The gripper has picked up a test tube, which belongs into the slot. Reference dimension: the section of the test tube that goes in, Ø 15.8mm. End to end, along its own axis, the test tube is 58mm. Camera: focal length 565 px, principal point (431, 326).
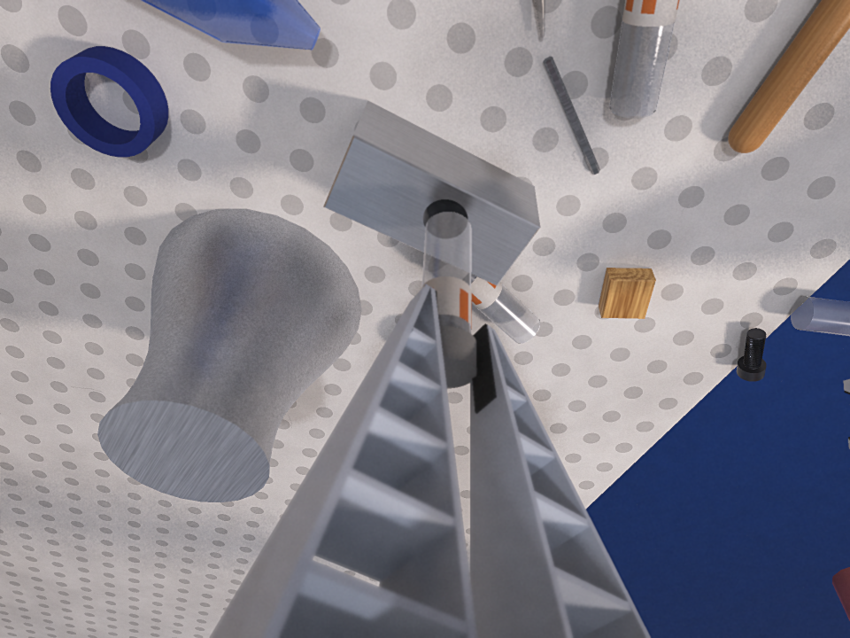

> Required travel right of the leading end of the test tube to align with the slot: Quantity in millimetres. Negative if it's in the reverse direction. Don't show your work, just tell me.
-1
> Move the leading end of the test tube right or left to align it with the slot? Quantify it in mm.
1 mm left
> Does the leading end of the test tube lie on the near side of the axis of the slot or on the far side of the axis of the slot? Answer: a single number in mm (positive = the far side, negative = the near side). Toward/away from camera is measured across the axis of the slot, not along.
-3
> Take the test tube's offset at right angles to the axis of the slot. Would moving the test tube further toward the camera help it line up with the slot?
No
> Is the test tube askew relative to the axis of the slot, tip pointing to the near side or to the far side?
Near side
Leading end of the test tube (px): (448, 226)
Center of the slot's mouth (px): (445, 219)
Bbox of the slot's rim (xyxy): [422, 199, 467, 238]
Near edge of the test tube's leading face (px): (450, 211)
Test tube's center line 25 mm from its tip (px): (446, 283)
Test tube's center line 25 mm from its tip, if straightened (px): (444, 268)
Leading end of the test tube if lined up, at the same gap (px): (444, 233)
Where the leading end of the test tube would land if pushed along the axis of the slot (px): (449, 212)
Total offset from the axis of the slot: 3 mm
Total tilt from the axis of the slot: 14.9°
